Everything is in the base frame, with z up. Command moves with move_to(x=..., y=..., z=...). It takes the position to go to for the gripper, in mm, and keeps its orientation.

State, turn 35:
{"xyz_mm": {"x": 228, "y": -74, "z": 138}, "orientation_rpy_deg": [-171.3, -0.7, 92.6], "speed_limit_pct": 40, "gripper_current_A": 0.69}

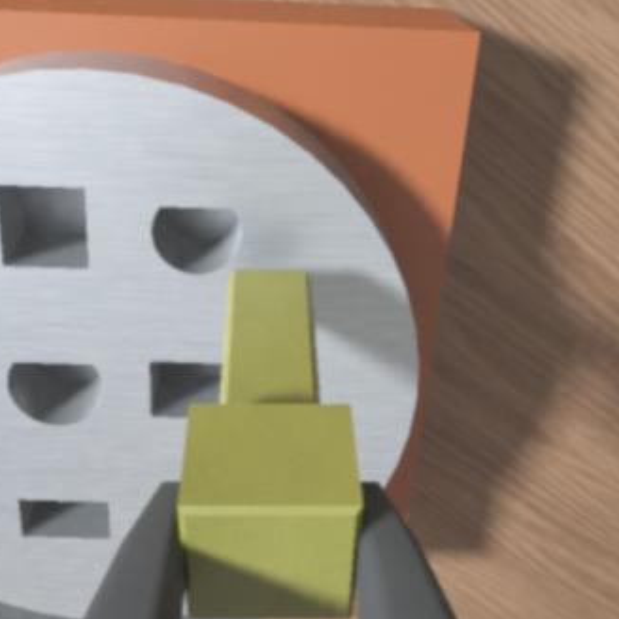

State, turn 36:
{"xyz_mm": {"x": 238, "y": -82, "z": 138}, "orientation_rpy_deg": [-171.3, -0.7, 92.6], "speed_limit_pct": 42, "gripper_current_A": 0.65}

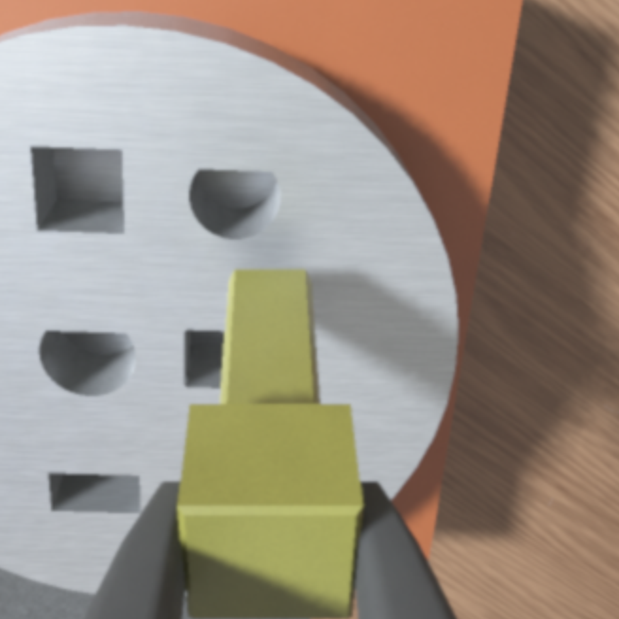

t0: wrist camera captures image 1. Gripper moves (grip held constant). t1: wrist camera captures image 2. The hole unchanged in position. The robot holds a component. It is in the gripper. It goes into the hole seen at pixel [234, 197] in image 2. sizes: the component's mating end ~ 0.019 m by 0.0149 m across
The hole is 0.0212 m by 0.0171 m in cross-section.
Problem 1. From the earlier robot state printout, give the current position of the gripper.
{"x": 238, "y": -82, "z": 138}

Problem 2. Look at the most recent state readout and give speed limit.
42%

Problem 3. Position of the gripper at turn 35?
{"x": 228, "y": -74, "z": 138}

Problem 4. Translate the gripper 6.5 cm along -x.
move_to(x=173, y=-82, z=138)
